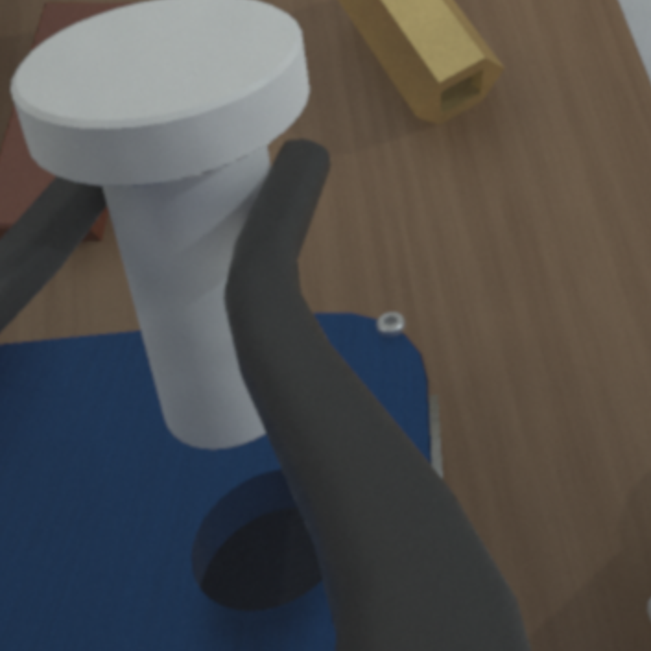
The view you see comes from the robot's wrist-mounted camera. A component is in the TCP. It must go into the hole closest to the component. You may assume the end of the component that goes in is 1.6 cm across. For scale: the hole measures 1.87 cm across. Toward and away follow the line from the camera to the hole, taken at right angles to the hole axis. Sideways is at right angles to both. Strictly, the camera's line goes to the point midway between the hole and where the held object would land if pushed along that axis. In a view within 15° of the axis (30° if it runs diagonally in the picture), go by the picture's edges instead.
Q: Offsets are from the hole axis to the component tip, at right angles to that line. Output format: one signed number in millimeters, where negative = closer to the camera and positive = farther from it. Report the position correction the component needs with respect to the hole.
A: -6.0

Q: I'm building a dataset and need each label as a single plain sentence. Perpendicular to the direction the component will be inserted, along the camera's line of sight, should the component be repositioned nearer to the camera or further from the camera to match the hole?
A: It should be repositioned nearer to the camera.

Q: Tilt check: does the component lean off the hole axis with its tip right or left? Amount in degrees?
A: 2° right

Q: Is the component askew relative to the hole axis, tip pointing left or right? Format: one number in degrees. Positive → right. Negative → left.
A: 2

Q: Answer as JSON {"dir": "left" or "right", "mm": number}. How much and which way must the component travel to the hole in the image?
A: {"dir": "right", "mm": 1.6}

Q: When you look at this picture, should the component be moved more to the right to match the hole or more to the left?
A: right

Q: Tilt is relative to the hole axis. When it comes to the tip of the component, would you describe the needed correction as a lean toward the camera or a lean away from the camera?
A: Toward

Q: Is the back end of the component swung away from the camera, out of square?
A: No

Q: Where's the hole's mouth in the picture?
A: (272, 533)

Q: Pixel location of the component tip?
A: (236, 393)

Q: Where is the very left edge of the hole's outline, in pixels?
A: (191, 562)

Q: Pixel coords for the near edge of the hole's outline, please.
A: (284, 604)

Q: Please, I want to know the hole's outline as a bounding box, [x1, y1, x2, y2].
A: [191, 468, 350, 611]

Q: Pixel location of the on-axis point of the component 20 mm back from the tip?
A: (208, 263)

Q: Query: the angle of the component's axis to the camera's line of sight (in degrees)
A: 44

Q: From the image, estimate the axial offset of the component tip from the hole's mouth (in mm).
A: 17.1

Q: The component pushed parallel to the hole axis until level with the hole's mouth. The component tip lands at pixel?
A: (253, 498)
